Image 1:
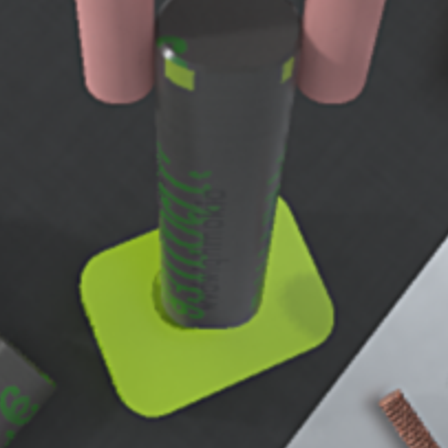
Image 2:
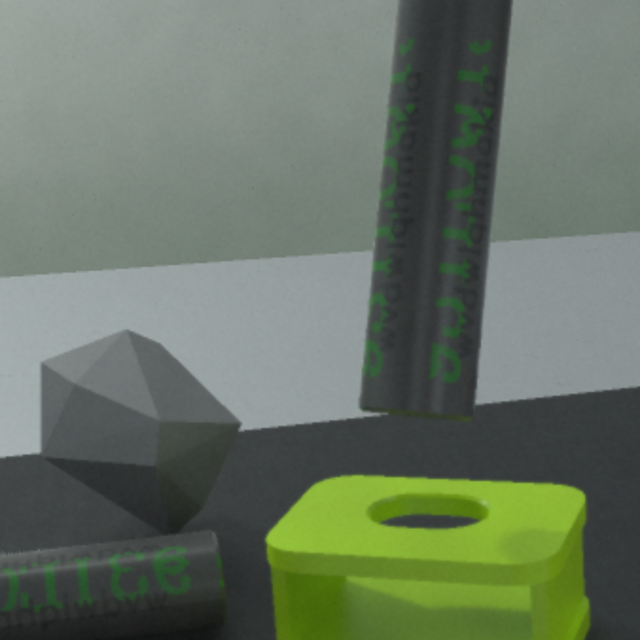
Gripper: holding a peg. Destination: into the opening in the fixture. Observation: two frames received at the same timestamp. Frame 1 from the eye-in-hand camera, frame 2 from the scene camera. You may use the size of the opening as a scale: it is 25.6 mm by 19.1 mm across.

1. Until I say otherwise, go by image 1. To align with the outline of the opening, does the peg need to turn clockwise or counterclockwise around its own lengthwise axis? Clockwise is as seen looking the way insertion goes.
counterclockwise
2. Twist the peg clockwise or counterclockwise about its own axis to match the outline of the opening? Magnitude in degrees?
24.0 deg counterclockwise
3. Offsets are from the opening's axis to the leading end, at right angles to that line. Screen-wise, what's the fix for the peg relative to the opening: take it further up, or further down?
Take it further up on the screen.
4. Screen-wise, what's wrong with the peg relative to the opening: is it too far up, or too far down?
It's too far down on the screen.
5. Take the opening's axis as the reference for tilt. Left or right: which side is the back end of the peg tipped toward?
Left
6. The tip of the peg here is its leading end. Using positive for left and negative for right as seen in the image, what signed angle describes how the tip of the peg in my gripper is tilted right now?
-4.7°
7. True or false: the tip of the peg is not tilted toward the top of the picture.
True
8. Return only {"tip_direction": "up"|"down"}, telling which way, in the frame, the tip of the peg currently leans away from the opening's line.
{"tip_direction": "down"}
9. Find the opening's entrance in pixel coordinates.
(200, 288)
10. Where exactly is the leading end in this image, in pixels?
(211, 294)
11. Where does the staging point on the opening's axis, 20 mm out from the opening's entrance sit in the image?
(209, 282)
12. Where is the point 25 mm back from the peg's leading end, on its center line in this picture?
(214, 249)
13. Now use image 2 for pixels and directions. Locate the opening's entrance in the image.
(428, 510)
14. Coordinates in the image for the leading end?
(415, 416)
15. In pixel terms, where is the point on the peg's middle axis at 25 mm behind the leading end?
(426, 296)
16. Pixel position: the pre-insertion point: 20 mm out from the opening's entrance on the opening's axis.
(423, 420)
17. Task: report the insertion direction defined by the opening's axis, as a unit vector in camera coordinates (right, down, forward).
[0.07, 0.96, 0.27]
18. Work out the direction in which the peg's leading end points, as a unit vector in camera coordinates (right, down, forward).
[-0.10, 0.99, -0.05]
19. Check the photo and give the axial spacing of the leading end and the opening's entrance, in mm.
21.9
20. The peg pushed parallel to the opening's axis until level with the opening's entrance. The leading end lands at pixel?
(421, 515)
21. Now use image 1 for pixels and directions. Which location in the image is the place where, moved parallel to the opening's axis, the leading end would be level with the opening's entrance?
(202, 299)
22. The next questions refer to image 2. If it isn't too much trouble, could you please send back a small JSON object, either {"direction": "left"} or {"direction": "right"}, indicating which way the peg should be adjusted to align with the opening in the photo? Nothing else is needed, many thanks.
{"direction": "right"}
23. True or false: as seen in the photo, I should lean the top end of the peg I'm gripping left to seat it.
True
